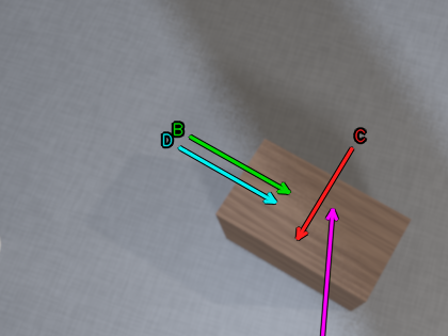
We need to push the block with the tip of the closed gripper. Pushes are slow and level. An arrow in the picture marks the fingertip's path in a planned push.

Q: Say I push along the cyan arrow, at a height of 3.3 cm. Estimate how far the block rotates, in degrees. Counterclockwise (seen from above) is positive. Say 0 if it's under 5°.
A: 0
